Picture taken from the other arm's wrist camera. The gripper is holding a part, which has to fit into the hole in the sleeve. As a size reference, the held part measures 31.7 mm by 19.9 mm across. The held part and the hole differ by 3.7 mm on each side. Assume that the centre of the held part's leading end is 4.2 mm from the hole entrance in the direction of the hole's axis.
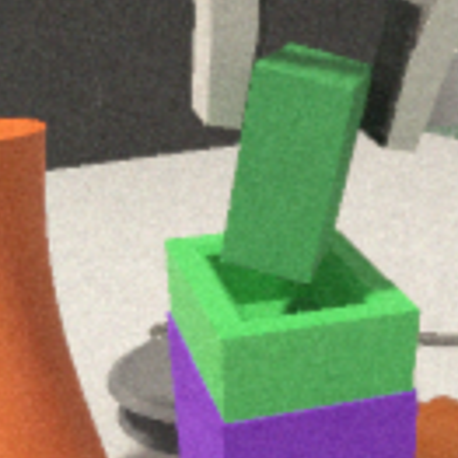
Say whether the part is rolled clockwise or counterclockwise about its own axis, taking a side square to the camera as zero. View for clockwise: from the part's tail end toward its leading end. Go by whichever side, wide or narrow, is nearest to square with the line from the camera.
clockwise
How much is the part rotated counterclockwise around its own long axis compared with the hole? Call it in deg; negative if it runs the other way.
-31
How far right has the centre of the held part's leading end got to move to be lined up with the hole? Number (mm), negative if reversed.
+0.8
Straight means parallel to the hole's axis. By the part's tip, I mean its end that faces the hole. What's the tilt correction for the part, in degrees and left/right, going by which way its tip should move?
12° right
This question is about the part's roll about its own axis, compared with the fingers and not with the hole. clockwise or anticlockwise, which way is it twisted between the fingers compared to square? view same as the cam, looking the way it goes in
clockwise
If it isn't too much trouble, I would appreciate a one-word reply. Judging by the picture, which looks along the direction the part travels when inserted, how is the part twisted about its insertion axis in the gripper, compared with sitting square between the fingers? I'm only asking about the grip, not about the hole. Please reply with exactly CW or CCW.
CW
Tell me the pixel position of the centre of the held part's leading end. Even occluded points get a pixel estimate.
[279, 250]
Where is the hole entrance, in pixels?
[282, 271]
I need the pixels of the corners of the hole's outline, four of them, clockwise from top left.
[204, 247], [310, 235], [370, 298], [249, 316]
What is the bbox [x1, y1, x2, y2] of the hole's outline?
[204, 235, 370, 316]
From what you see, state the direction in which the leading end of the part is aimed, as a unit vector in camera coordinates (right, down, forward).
[-0.22, 0.83, 0.52]
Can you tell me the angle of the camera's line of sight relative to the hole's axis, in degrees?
66°
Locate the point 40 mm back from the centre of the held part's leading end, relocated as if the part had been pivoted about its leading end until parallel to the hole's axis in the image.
[278, 65]
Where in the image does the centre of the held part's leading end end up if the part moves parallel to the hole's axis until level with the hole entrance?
[279, 267]
